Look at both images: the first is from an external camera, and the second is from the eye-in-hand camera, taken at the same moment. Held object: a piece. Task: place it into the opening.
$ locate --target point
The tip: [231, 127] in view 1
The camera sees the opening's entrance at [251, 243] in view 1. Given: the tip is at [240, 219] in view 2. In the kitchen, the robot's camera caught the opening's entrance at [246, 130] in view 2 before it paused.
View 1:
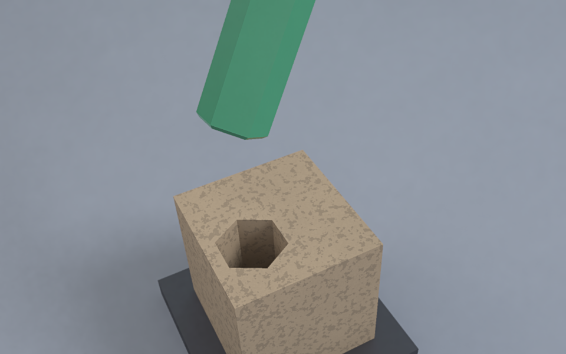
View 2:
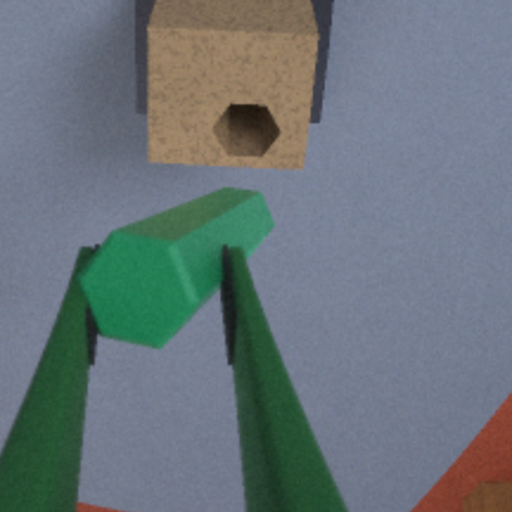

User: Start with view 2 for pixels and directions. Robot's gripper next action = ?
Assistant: Swing the piece's back end 9° right and 31° away from the camera, pivoting on its tip. Shift the piece 2 mm right and 2 mm towards the camera. Then slide it straight in.
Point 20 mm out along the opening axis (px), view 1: [246, 204]
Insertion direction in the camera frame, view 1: [0.04, 0.74, 0.67]
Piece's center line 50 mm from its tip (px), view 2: [207, 242]
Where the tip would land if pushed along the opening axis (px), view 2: [242, 134]
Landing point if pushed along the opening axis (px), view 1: [245, 241]
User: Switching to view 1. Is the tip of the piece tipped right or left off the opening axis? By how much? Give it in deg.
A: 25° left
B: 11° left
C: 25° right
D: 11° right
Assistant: A
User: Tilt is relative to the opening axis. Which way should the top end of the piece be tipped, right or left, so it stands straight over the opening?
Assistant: It should be tipped left.
